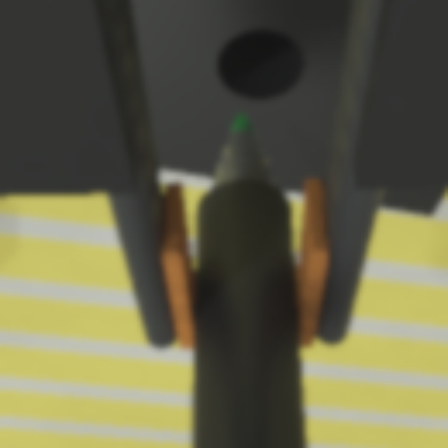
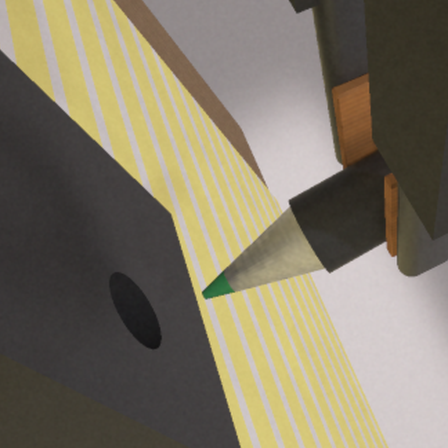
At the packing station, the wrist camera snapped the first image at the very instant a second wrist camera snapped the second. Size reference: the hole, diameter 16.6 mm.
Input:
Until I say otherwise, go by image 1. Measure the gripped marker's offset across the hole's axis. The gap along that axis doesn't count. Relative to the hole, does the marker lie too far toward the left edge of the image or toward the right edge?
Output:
It lies too far toward the left edge.
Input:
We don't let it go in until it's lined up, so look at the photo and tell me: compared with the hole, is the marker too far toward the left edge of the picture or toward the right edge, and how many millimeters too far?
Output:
Toward the left edge, 3.7 mm
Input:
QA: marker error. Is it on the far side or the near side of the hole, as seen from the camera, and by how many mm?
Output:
Far side, 1.4 mm
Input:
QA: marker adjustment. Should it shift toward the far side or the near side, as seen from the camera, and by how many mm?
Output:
Near side, 1.4 mm
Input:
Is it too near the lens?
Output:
No
